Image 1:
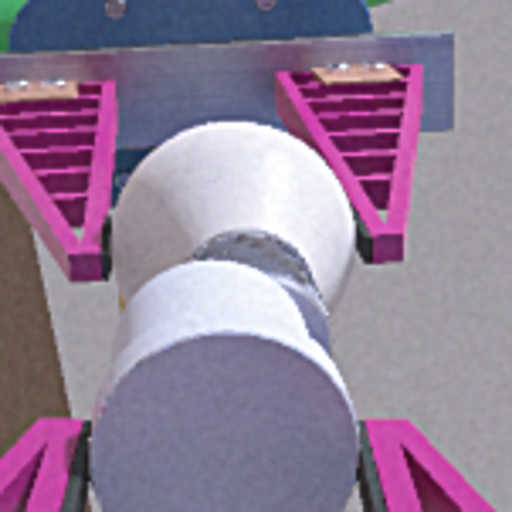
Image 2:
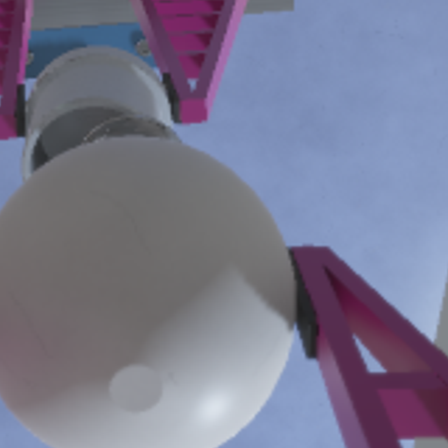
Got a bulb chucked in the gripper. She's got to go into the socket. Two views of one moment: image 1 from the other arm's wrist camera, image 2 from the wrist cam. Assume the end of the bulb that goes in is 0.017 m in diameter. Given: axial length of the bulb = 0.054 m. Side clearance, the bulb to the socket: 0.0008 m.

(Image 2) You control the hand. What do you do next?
Shift the bulb 5.4 mm to the left. Then guide it straight in.
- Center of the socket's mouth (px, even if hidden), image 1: (210, 352)
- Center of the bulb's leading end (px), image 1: (259, 348)
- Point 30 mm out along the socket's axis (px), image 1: (196, 263)
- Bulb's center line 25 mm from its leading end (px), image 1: (240, 273)
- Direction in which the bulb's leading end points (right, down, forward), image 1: [0.07, 0.23, -0.97]
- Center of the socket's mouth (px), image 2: (94, 168)
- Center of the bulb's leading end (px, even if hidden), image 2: (132, 167)
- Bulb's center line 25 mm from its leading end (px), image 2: (133, 244)
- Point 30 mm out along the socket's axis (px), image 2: (86, 264)
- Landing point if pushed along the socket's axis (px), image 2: (132, 165)
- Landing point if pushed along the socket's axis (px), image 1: (260, 350)
